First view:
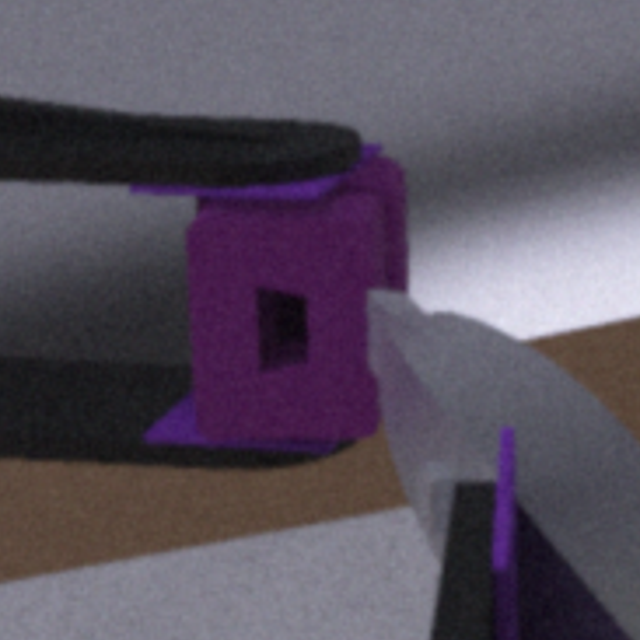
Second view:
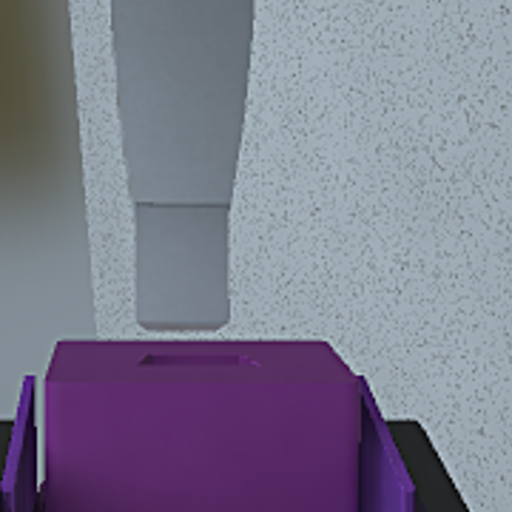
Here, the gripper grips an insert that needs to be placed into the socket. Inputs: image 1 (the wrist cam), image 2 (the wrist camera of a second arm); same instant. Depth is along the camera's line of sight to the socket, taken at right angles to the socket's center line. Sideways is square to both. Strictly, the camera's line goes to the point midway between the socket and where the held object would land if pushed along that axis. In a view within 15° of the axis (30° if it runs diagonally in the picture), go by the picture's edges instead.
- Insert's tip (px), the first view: (387, 324)
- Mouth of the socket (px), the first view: (283, 331)
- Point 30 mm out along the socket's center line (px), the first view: (227, 446)
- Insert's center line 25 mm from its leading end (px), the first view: (458, 412)
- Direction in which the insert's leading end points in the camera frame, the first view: [-0.33, -0.19, 0.93]
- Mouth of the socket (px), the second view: (196, 359)
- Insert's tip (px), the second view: (181, 327)
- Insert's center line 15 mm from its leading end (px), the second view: (181, 162)
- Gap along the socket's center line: 0.8 mm
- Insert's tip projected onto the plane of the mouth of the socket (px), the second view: (181, 337)
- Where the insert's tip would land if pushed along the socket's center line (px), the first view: (388, 322)
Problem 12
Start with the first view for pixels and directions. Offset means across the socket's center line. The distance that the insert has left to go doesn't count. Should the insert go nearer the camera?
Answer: No
